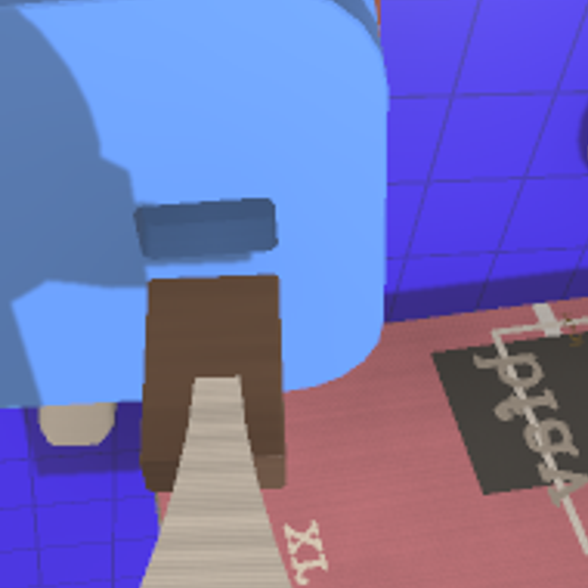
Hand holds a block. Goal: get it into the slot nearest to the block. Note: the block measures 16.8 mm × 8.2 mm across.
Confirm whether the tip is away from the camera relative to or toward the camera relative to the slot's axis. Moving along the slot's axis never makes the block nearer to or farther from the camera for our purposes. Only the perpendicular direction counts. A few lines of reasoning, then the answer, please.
Tip at [214, 294], slot at [206, 229]
Gap along the axis ≈ 8.1 mm
Pushed straight in, it lands at [215, 250]
Its miss has a component of 21.4 px away from the camera
Scale that way ≈ 5.41 px/mm
Offset = 21.4 / 5.41 = 4.0 mm
Answer: Away
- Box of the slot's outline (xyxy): [131, 196, 278, 260]
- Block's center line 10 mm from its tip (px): [214, 359]
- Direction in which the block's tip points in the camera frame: [0.00, -0.84, 0.54]
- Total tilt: 6°
